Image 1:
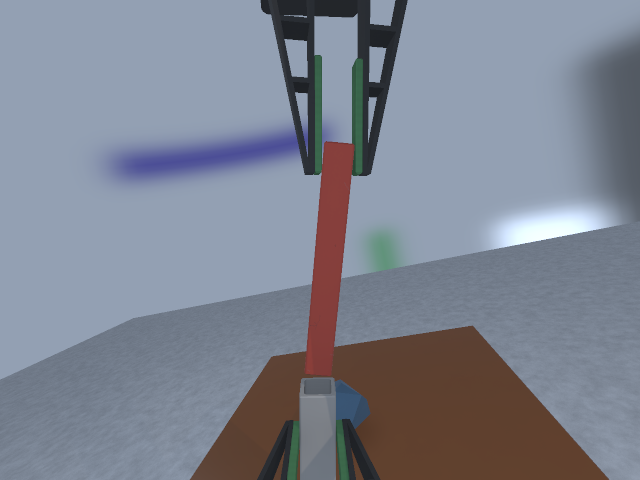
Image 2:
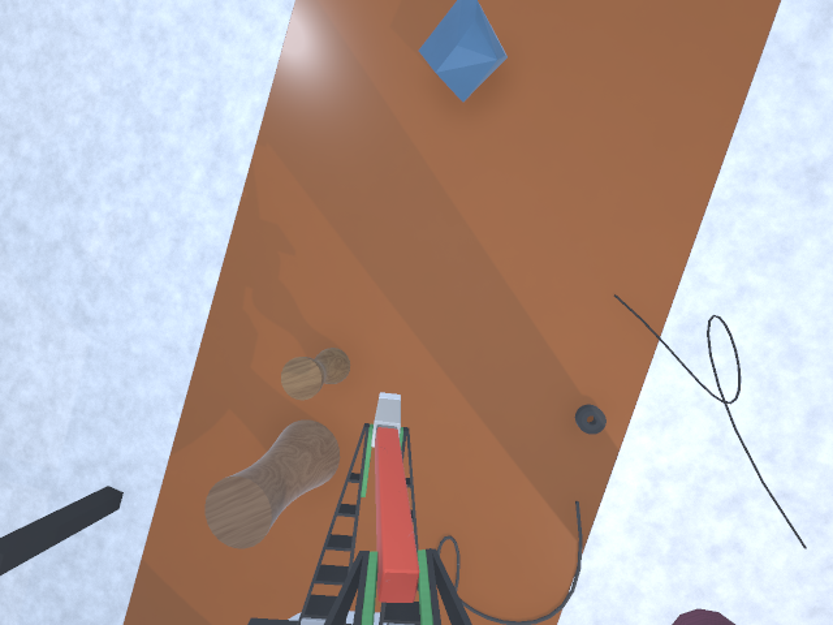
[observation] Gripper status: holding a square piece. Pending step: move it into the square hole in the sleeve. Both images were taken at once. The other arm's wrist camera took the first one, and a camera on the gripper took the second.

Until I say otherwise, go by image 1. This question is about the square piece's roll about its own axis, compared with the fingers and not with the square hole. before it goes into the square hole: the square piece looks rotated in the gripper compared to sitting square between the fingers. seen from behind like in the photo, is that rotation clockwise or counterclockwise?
clockwise
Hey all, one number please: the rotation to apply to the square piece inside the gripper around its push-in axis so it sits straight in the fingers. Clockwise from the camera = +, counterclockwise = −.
-9°
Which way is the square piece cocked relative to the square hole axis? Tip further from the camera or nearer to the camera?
further
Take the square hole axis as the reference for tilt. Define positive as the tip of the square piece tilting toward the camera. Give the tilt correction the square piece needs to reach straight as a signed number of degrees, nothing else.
6
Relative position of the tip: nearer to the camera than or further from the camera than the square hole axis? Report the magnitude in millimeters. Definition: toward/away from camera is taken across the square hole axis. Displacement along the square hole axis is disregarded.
further, 1.5 mm
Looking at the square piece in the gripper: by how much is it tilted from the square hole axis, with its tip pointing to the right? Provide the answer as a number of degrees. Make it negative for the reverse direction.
-5
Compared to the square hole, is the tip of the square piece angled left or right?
Left.
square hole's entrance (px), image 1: (317, 386)
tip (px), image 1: (318, 368)
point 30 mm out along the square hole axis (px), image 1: (317, 304)
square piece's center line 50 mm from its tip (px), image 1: (330, 233)
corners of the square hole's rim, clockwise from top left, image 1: (304, 379), (330, 378), (331, 393), (303, 394)
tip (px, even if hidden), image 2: (386, 437)
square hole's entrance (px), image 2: (386, 435)
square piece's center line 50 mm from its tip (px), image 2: (392, 510)
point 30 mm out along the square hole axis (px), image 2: (383, 463)
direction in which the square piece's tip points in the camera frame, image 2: [-0.14, -0.16, 0.98]
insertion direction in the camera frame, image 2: [-0.07, -0.05, 1.00]
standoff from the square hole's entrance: 6.1 mm
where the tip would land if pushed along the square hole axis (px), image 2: (386, 432)
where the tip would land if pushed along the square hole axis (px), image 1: (318, 384)
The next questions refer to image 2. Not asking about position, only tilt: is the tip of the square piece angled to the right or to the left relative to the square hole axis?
left
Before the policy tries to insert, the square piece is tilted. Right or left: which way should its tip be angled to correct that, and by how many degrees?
Right, 5 degrees
